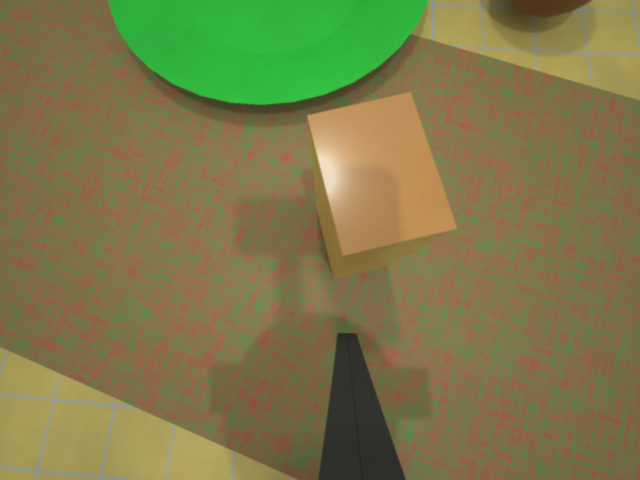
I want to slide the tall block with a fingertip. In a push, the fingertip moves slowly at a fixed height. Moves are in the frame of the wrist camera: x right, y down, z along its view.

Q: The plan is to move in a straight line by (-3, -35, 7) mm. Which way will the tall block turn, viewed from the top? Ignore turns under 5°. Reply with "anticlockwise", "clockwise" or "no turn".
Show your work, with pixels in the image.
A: The push goes from (346, 338) to (338, 264).
In the image, it goes mostly up.
The center of mass is at (360, 215). Projected to the push's height, it's at (355, 227).
The push's line passes left of the center of mass.
Pushing up, left of the center of mass, turns it clockwise.
Answer: clockwise
